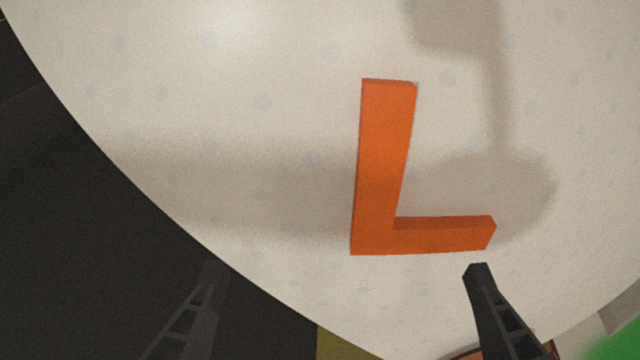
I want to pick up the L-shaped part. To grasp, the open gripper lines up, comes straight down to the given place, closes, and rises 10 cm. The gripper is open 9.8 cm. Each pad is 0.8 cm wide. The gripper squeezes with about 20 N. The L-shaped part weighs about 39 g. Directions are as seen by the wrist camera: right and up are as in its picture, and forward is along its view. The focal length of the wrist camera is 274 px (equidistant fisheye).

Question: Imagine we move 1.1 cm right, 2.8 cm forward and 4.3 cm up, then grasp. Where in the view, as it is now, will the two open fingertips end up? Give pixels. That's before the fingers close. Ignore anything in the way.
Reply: (266, 164) and (460, 169)

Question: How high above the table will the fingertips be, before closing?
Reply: 0.8 cm

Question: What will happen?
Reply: It's held firmly, and lifts cleanly.

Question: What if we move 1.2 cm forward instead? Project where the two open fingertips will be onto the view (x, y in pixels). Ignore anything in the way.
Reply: (237, 261) and (452, 263)
